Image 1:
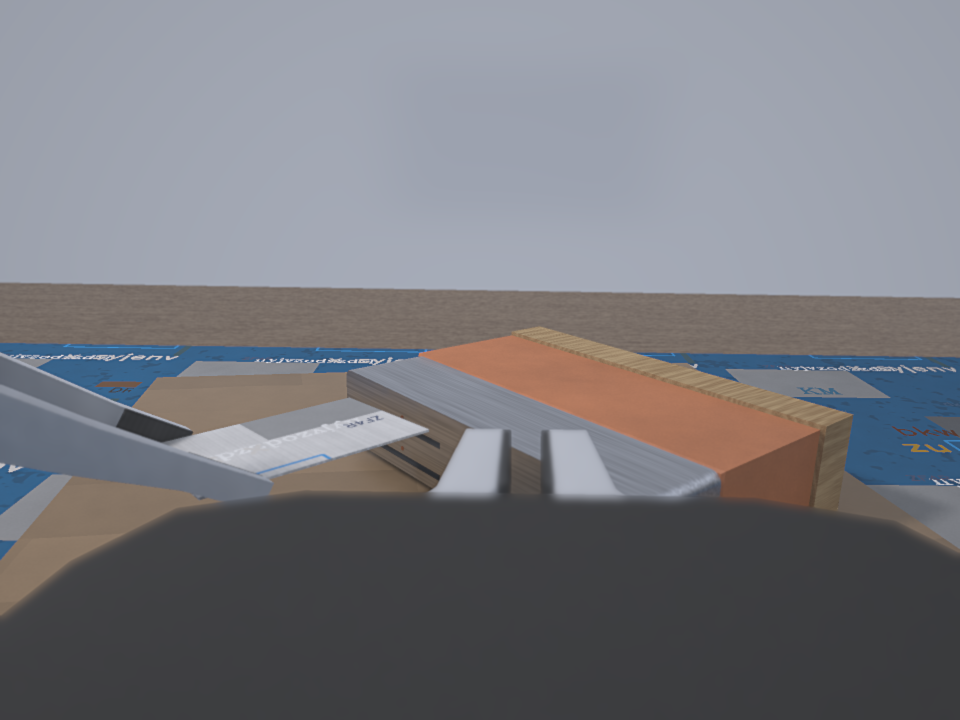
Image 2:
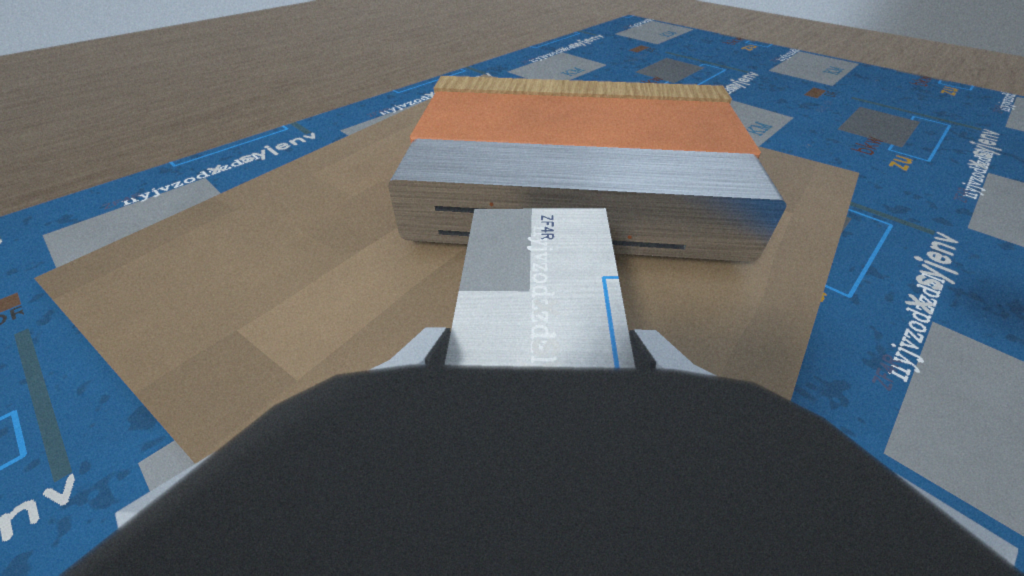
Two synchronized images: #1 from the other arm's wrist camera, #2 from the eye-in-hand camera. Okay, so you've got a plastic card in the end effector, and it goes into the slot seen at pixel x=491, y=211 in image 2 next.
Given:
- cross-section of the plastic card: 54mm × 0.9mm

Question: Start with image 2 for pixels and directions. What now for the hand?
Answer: Tilt the plastic card's back end 3° left, pivoting on its tip. Roll it 2° clockwise, as seen from its back end. Shift the plastic card 21 mm left and 21 mm away from the camera. Then push it straight in.
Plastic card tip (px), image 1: (386, 413)
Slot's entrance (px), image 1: (402, 426)
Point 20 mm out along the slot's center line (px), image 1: (363, 436)
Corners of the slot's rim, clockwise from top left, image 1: (369, 406), (440, 443), (439, 449), (369, 411)
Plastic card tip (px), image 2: (539, 209)
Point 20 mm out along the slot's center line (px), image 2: (486, 236)
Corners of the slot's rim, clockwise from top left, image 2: (434, 205), (550, 212), (549, 217), (435, 210)
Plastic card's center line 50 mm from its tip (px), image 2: (539, 295)
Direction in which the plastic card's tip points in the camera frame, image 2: [0.05, -0.70, 0.71]
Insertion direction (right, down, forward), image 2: [0.10, -0.70, 0.71]
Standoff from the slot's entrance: 23 mm
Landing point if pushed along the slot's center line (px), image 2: (542, 180)
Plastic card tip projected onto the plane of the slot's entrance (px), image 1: (433, 402)

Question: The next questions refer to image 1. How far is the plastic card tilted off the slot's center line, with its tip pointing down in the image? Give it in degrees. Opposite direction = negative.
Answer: -1
